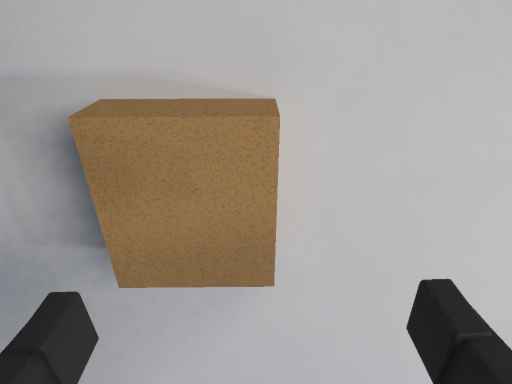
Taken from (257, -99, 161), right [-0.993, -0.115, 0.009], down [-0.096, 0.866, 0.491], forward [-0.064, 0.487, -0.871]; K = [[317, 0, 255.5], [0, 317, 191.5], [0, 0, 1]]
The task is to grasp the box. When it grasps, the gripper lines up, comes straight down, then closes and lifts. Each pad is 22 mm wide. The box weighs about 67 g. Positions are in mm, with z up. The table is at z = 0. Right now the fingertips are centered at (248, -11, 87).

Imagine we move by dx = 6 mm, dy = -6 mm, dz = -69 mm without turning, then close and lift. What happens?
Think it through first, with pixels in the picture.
Open fingertips: (135, 197) and (345, 189)
Their height above the table: 18 mm
Way in: a finger hits the box at (117, 190).
Answer: A finger hits the box on the way in.

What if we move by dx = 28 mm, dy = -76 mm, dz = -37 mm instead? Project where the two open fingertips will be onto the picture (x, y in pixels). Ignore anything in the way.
(17, 52) and (360, 37)

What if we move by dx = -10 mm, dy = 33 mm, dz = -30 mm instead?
(149, 312) and (379, 304)

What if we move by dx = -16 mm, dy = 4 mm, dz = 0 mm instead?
(139, 326) and (453, 315)
